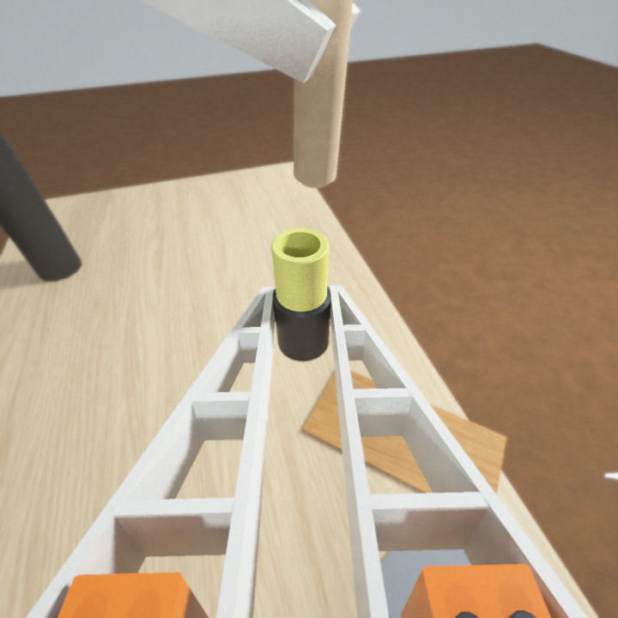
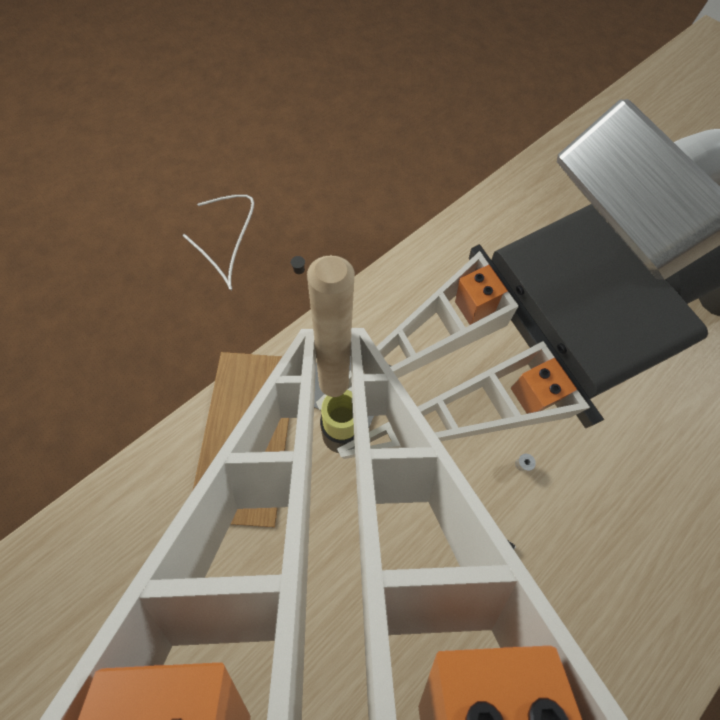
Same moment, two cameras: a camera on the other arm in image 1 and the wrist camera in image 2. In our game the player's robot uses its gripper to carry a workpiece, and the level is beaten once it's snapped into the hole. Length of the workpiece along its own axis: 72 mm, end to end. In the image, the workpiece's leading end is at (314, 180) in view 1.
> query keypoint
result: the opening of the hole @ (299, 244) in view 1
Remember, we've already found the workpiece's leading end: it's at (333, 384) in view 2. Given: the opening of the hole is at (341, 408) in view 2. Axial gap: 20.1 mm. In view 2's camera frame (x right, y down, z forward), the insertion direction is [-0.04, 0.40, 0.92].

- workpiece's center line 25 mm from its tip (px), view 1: (319, 76)
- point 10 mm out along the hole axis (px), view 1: (298, 216)
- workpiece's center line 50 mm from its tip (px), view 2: (332, 317)
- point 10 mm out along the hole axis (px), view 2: (342, 401)
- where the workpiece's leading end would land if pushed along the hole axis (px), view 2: (334, 400)
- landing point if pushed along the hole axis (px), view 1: (314, 241)

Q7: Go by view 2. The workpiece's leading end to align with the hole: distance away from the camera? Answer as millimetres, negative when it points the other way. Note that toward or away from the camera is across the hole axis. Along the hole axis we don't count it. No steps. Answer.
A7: -3.6

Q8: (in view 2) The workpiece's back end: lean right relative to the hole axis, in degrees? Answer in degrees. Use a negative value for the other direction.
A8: 0

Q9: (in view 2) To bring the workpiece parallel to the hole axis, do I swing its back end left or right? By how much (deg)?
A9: 0°

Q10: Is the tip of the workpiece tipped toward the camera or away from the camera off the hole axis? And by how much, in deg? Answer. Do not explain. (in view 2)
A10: toward, 3°

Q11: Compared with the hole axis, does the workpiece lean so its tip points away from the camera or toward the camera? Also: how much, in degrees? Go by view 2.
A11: toward, 3°
